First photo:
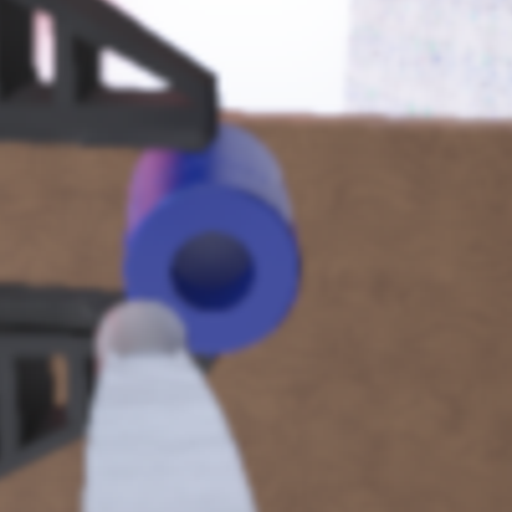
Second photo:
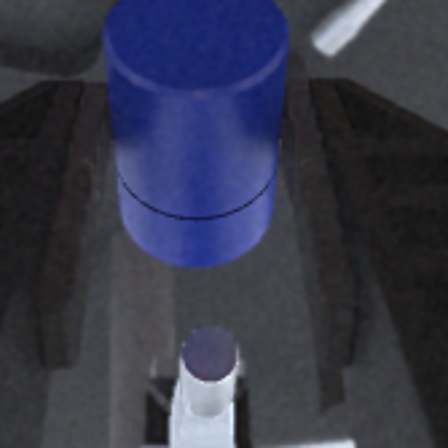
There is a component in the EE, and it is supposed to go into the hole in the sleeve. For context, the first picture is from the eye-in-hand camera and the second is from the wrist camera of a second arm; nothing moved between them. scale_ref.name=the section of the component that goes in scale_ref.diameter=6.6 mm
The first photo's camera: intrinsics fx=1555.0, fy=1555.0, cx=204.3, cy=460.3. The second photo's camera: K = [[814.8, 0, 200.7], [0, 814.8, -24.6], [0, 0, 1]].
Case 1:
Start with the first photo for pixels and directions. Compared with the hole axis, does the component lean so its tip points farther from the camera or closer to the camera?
Closer
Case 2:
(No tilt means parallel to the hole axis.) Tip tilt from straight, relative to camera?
2° toward the camera.
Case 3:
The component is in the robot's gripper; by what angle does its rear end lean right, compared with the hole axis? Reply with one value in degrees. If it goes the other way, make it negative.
4
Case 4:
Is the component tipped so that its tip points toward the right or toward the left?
Its tip points toward the left.
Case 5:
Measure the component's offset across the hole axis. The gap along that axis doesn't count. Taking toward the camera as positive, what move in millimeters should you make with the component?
-1.4 mm
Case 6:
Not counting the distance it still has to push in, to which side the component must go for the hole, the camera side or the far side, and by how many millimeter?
To the far side, 1.4 mm.
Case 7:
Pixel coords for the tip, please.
(141, 340)
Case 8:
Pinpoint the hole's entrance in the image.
(212, 272)
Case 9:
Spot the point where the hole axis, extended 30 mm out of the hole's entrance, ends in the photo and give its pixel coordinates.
(222, 408)
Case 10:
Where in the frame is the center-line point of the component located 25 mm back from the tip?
(160, 497)
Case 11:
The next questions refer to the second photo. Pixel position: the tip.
(209, 353)
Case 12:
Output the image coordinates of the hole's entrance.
(196, 200)
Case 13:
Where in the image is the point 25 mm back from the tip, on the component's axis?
(202, 433)
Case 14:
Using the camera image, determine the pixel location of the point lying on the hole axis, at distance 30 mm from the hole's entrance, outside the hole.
(197, 346)
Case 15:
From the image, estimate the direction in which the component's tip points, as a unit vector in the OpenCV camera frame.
[0.03, -0.74, -0.67]
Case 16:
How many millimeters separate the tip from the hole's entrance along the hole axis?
20.2 mm
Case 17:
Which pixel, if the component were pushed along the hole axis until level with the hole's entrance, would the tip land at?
(211, 250)
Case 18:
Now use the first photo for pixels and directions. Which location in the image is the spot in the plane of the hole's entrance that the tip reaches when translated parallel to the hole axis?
(146, 257)
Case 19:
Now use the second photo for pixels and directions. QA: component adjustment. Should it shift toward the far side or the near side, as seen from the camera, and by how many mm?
Far side, 5.7 mm
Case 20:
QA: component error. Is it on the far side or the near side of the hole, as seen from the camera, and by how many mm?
Near side, 5.7 mm
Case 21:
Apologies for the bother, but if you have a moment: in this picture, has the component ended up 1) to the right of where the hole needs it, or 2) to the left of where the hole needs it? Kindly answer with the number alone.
1
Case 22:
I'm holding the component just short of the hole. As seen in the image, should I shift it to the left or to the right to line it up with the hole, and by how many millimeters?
To the left, 1.5 mm
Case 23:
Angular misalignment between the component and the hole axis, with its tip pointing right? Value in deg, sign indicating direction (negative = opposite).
2
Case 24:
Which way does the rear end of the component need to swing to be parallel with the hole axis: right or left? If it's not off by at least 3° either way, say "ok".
ok
